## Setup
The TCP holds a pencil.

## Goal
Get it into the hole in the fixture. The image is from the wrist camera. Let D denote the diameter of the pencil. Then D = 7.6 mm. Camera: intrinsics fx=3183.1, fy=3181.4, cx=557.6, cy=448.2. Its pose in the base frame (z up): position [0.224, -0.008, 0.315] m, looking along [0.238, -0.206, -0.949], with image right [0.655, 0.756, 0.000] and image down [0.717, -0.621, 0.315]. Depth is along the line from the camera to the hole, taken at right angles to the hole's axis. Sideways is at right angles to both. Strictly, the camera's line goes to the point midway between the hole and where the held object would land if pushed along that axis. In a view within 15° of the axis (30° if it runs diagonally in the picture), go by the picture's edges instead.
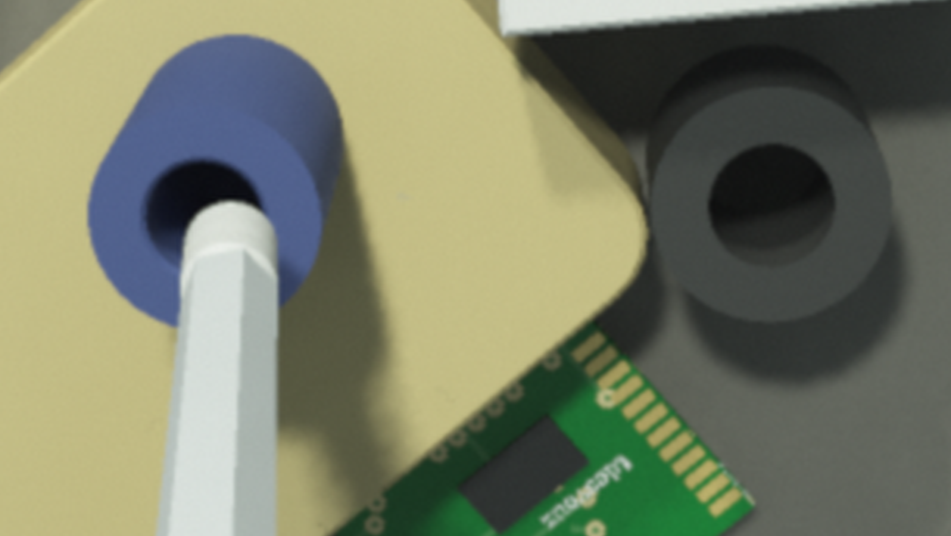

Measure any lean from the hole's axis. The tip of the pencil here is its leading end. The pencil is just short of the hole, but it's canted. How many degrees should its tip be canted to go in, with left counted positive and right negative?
-4°
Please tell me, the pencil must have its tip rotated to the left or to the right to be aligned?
To the right.
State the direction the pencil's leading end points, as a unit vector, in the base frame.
[-0.05, -0.06, -1.00]
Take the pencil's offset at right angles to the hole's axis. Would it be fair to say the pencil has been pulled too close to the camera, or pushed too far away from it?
pulled
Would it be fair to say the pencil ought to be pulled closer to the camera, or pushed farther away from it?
pushed
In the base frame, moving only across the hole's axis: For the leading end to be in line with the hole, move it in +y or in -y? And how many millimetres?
-y, 3 mm
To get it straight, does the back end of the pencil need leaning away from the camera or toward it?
Away from the camera
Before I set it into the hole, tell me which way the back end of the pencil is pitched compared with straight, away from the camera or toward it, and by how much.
Toward the camera by 2°
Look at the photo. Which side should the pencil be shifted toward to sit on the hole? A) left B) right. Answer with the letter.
A
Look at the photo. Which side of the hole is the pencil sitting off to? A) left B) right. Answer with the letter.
B
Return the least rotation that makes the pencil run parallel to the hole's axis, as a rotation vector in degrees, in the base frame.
[4, -3, 0]
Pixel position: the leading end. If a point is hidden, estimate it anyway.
[231, 245]
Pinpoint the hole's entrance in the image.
[204, 220]
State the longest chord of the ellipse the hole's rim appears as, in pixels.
119 px
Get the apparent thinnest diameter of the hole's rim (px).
113 px
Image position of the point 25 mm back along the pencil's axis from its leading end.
[227, 329]
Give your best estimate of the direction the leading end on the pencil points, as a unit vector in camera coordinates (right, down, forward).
[-0.08, -0.31, 0.95]
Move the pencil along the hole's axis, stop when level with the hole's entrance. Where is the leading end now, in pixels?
[244, 210]
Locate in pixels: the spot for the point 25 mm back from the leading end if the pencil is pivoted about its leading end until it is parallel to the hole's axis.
[199, 330]
